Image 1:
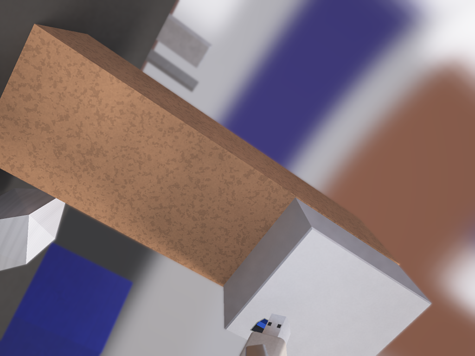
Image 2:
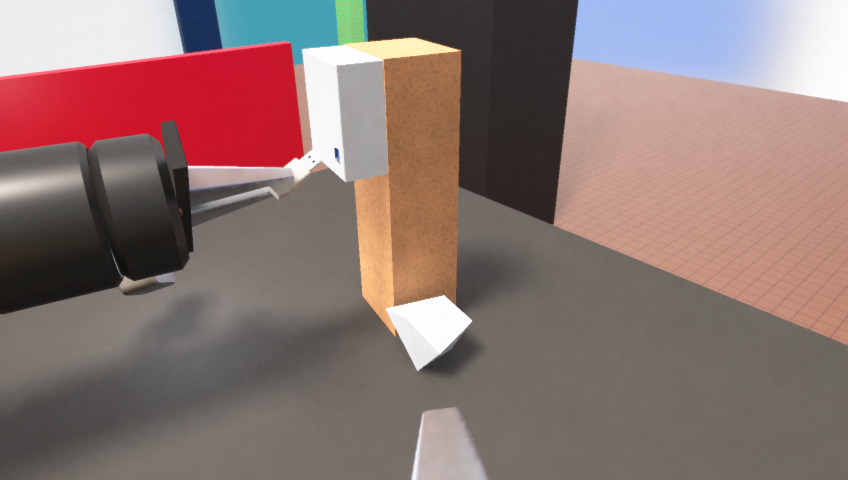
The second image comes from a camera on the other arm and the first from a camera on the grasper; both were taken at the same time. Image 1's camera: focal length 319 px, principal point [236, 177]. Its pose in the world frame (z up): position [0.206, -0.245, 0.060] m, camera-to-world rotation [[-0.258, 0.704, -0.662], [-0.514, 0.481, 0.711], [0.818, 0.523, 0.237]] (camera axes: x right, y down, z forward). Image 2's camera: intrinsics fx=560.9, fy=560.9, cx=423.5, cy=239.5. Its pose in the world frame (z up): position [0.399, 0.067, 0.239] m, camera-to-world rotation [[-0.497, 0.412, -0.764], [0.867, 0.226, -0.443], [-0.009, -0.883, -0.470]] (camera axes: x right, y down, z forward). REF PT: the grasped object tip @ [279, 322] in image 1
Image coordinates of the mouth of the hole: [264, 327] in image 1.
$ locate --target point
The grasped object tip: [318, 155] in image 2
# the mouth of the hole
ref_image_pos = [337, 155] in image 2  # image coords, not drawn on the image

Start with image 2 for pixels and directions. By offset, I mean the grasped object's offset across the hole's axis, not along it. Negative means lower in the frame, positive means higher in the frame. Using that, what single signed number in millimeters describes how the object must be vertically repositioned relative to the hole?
-1.5 mm

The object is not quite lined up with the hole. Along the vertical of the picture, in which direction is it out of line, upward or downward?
Upward

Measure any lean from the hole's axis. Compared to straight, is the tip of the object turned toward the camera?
No

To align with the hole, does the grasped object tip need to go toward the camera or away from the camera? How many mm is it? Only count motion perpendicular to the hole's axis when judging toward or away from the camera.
toward, 10.9 mm

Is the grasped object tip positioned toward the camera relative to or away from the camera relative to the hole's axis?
away

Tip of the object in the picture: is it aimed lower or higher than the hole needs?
higher

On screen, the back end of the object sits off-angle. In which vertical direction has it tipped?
Down

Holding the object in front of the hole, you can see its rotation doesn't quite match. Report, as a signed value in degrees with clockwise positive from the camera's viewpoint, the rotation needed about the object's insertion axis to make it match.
+42 degrees

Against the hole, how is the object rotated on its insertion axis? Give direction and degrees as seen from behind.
Anticlockwise 42°

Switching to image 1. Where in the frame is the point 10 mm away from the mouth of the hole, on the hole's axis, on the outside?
[268, 348]

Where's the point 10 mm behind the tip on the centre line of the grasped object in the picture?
[271, 342]

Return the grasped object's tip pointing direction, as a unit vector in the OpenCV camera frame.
[0.42, -0.28, 0.86]

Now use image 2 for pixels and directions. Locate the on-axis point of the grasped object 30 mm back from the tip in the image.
[279, 187]

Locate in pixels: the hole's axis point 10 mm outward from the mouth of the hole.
[320, 158]

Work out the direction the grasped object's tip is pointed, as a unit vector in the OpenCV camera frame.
[0.66, -0.65, 0.37]

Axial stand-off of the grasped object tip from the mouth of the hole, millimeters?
7.8 mm

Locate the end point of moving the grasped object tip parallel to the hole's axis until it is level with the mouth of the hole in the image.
[330, 153]

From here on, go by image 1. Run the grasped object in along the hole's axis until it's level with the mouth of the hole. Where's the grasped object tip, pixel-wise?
[276, 307]

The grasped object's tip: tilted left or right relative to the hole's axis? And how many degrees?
right, 27°
